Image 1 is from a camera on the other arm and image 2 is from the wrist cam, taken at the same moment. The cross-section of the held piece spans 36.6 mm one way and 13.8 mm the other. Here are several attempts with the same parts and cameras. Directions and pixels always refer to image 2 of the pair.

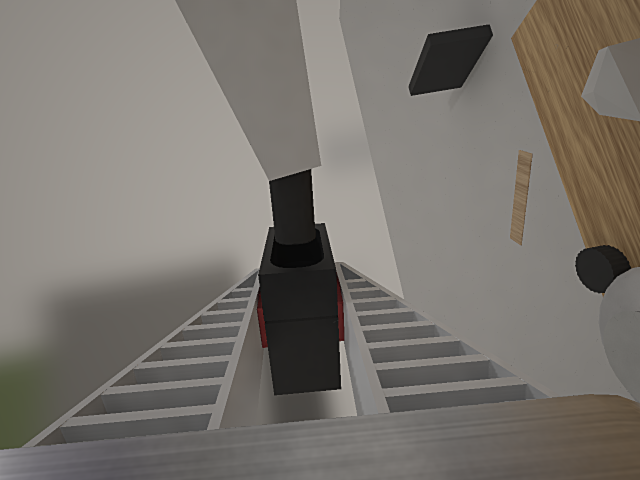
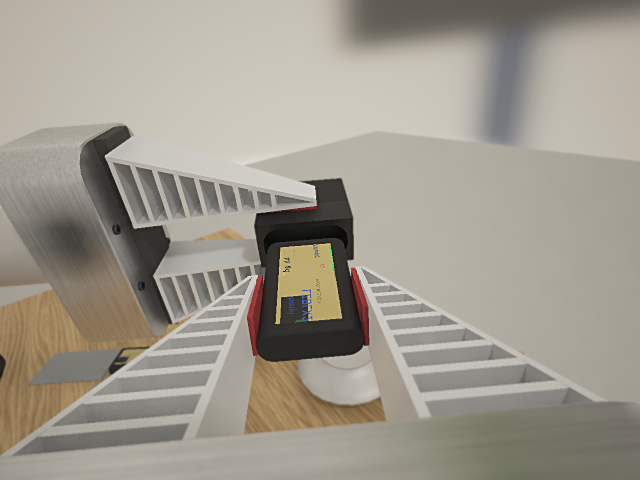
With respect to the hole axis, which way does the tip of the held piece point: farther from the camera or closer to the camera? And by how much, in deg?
0 deg
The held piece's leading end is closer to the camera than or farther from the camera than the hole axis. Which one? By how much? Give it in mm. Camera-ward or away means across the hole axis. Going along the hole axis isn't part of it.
0.0 mm
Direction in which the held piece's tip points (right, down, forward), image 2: [-0.06, -0.54, 0.84]

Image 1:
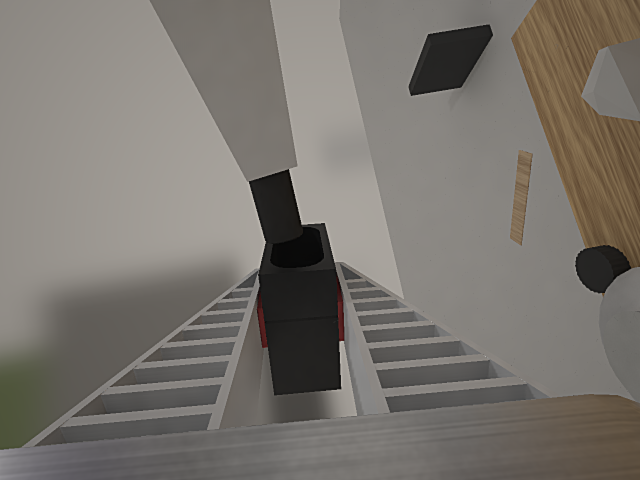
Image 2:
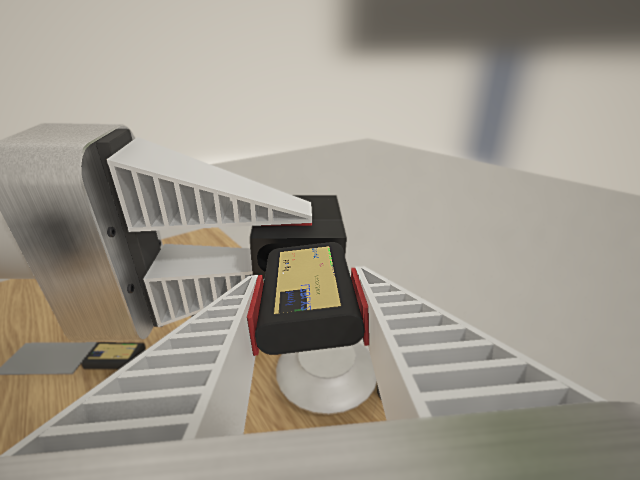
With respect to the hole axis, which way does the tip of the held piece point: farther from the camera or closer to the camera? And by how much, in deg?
8 deg farther
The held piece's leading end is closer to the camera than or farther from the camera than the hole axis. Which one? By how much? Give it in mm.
5.4 mm closer
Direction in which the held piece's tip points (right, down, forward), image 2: [-0.06, -0.41, 0.91]

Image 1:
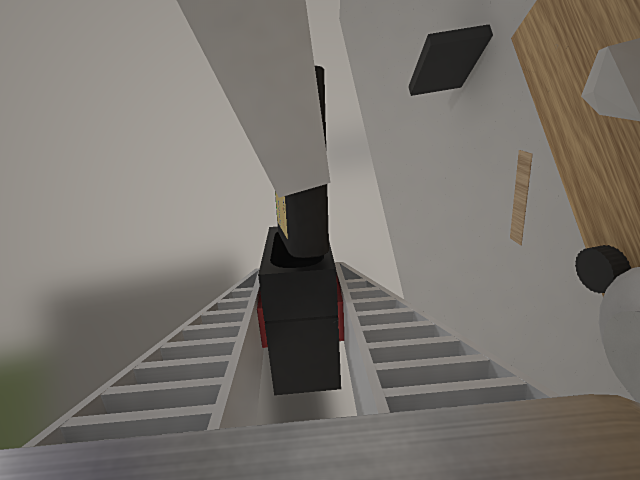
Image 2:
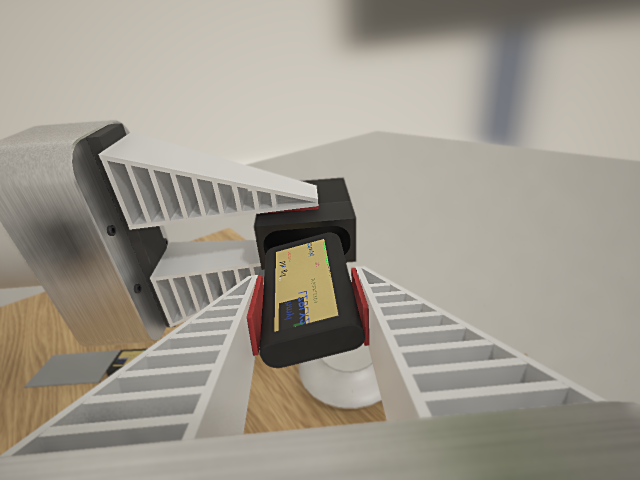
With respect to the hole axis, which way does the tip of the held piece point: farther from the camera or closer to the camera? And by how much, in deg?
1 deg closer
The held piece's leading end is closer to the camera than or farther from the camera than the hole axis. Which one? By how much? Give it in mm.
1.8 mm farther
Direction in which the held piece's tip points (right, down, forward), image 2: [-0.09, -0.55, 0.83]

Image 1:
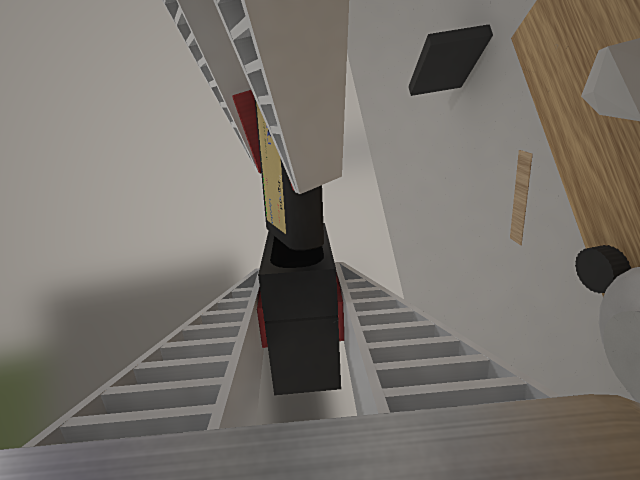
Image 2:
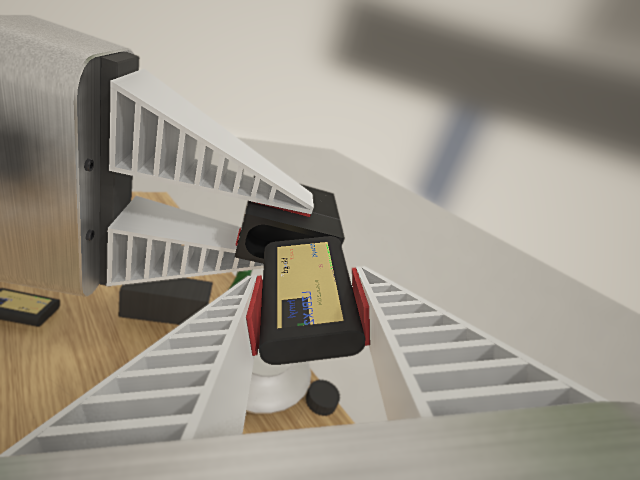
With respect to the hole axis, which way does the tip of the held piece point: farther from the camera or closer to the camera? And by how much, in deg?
2 deg closer
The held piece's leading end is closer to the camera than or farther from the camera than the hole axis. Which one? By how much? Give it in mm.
0.6 mm farther
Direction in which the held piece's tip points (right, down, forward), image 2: [-0.10, -0.57, 0.81]

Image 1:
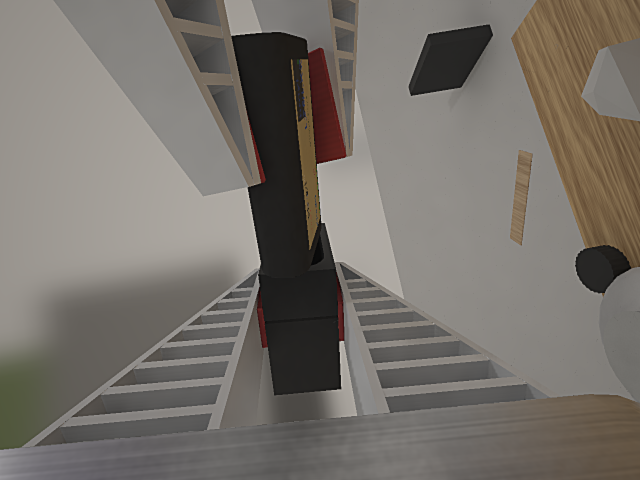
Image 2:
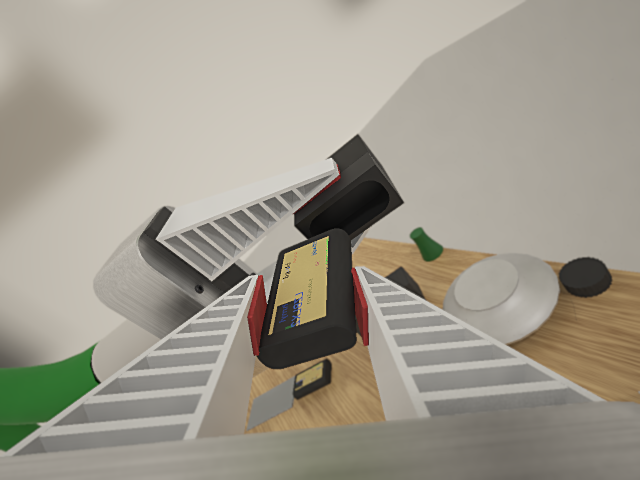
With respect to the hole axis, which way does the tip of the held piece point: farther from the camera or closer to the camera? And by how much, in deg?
2 deg closer
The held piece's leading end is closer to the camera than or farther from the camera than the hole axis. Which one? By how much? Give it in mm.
11.0 mm farther
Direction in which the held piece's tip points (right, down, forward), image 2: [0.04, -0.58, 0.82]
